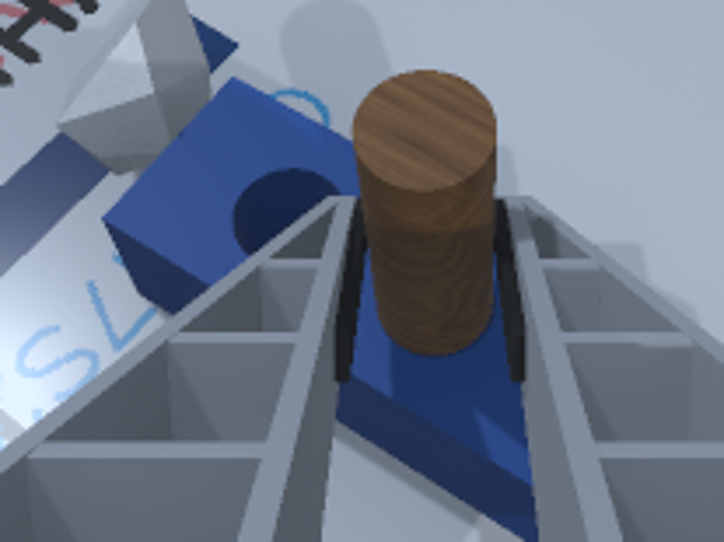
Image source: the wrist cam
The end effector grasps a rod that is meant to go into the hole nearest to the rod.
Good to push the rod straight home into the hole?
Yes. It's lined up and straight, so guide it straight in.

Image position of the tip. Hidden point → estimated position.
(434,301)

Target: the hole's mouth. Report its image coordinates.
(436,302)

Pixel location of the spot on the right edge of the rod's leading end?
(491,298)

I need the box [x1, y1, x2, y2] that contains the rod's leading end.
[376, 251, 491, 355]

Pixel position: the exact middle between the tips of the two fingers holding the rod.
(430,216)

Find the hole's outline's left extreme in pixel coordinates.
(376,305)

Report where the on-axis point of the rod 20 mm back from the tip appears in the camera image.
(429,224)

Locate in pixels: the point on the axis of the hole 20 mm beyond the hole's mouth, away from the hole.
(432,225)

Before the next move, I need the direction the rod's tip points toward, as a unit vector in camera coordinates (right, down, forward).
[0.03, 0.56, 0.83]

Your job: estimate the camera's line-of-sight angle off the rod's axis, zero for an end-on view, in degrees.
26

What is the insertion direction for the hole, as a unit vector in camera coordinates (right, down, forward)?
[0.03, 0.56, 0.83]

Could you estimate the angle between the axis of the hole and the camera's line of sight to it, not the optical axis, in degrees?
26

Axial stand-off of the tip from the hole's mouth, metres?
0.0002 m

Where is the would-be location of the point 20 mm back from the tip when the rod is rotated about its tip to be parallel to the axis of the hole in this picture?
(430,224)

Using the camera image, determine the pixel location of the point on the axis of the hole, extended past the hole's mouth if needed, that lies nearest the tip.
(436,302)

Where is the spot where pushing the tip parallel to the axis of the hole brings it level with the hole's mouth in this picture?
(434,302)
